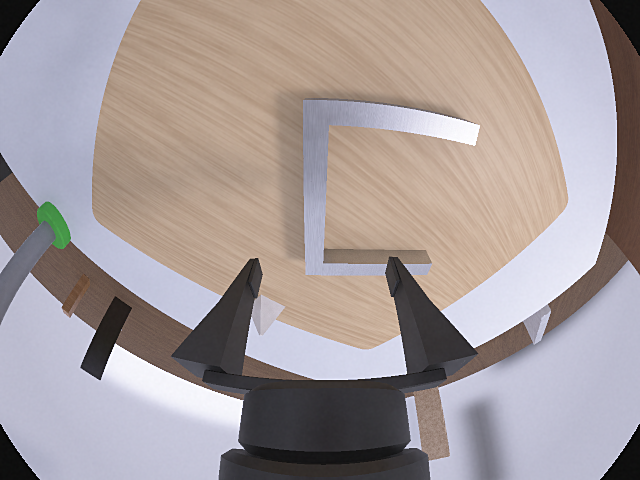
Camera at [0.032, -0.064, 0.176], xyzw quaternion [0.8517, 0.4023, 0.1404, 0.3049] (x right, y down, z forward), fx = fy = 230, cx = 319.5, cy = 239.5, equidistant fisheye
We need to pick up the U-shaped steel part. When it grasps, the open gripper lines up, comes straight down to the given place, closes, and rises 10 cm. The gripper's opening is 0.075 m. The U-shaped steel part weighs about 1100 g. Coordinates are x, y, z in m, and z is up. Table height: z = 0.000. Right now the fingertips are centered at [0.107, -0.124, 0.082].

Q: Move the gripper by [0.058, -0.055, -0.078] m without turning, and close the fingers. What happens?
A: A finger hits the U-shaped steel part on the way in.
